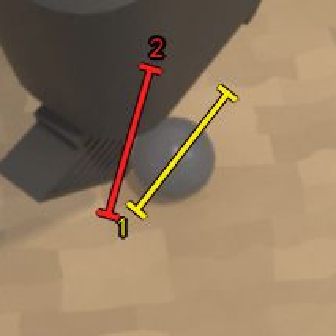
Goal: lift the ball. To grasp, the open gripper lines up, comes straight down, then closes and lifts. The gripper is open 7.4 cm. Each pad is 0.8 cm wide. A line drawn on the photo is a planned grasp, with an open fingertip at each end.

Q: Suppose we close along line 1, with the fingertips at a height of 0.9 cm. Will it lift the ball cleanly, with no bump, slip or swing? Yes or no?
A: Yes
